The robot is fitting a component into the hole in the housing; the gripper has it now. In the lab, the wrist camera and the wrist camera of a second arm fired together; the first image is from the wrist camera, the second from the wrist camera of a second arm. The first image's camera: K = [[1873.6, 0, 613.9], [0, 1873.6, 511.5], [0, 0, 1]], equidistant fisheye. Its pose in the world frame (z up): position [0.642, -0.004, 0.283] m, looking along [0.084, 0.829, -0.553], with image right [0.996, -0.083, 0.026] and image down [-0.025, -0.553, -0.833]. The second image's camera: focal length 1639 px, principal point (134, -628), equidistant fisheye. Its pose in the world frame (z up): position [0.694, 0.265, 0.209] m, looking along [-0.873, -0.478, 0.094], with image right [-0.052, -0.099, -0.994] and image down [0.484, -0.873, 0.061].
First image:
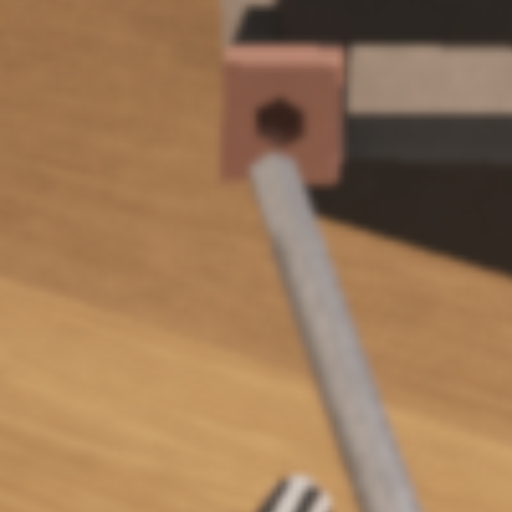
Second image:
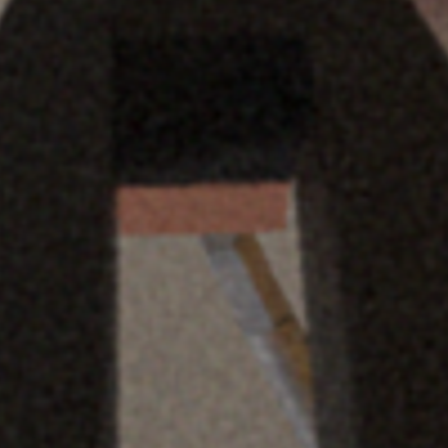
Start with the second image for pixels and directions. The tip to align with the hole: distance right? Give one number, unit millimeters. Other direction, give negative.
-1.8
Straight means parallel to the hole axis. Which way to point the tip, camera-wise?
Toward the camera.
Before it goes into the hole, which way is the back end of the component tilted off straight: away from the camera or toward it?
The back end is tilted 16° toward the camera.
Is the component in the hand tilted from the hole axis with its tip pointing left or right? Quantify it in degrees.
left, 21°
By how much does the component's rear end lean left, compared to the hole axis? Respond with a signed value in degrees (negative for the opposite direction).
-21
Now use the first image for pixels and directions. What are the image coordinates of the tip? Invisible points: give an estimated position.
(271, 171)
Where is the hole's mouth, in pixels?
(279, 123)
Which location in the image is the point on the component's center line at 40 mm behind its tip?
(384, 495)
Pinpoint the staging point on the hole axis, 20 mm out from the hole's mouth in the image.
(260, 191)
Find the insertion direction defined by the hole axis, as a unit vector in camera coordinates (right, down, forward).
[-0.09, -0.48, 0.87]
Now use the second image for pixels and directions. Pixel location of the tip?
(222, 231)
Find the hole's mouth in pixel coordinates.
(200, 172)
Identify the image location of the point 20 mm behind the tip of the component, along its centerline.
(301, 387)
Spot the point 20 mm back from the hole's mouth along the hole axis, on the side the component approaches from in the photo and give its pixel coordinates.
(196, 298)
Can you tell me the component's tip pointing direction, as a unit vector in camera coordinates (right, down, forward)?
[-0.36, -0.92, -0.18]
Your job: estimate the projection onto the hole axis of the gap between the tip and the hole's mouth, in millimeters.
8.8 mm
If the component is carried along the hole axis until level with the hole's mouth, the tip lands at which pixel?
(225, 171)
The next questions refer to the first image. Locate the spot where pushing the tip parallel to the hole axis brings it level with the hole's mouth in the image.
(279, 142)
